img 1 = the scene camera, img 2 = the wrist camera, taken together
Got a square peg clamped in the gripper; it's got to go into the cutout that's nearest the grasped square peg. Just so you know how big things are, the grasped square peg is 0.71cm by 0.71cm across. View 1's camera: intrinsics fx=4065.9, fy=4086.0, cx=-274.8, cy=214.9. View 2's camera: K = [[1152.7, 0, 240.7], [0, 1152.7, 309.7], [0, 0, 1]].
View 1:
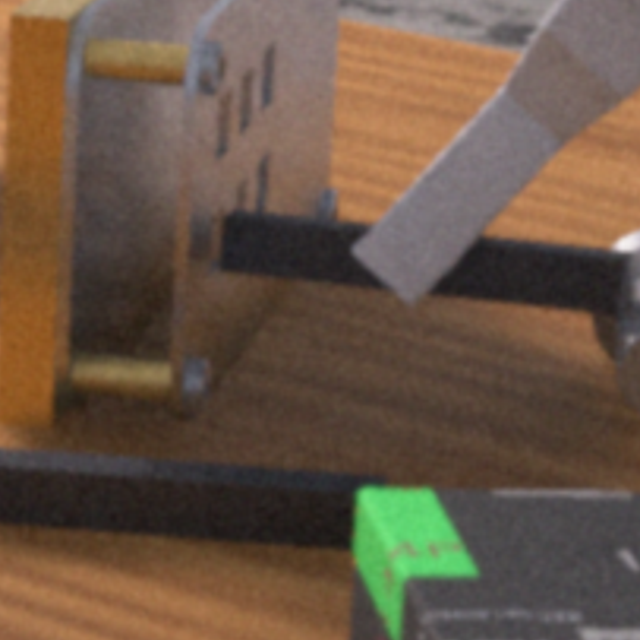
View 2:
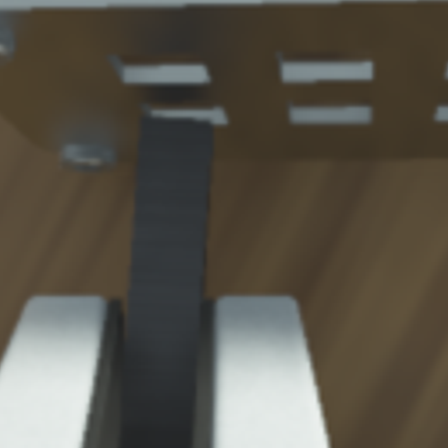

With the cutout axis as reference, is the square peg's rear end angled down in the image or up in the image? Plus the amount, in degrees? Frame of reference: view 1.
down, 0.6°
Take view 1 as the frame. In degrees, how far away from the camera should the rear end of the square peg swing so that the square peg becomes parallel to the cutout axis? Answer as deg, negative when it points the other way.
2.5
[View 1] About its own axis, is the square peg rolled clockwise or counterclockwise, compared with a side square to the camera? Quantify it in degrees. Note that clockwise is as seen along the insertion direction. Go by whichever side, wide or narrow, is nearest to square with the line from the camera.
counterclockwise, 9.3°
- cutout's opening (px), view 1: x=218, y=238
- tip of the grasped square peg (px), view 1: x=227, y=240
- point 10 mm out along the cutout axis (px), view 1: x=295, y=245
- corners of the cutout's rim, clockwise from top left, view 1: x=225, y=199, x=222, y=261, x=210, y=276, x=213, y=214
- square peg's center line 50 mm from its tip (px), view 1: x=623, y=283
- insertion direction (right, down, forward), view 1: [-0.95, -0.10, 0.30]
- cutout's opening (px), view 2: x=184, y=113
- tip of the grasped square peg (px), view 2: x=178, y=126
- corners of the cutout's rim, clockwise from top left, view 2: x=137, y=103, x=218, y=102, x=228, y=123, x=152, y=124
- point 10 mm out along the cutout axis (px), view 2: x=182, y=210
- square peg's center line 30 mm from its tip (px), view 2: x=159, y=421
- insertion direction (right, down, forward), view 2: [0.01, -0.99, 0.10]
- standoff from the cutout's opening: 1.3 mm
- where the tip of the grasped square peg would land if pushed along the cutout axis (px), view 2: x=178, y=113
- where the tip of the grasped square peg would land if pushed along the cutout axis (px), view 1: x=217, y=239
